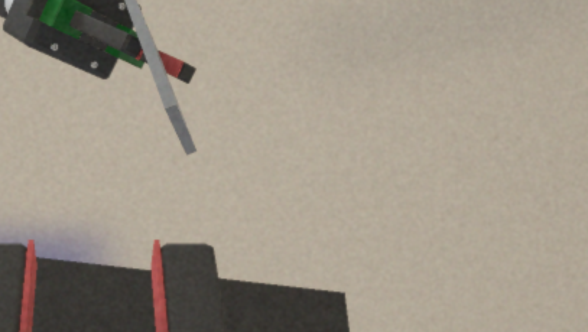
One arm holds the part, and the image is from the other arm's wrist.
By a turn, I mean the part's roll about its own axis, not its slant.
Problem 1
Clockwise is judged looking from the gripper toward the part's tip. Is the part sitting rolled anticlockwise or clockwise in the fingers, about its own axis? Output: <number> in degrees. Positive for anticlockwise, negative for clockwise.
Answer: 30
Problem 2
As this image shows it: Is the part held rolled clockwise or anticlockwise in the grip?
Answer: clockwise
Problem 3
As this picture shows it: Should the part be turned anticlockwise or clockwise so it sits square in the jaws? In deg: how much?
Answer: 30 degrees anticlockwise
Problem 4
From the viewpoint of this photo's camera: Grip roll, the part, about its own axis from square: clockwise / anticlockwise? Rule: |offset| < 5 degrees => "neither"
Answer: clockwise
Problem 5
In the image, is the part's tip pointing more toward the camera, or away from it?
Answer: toward
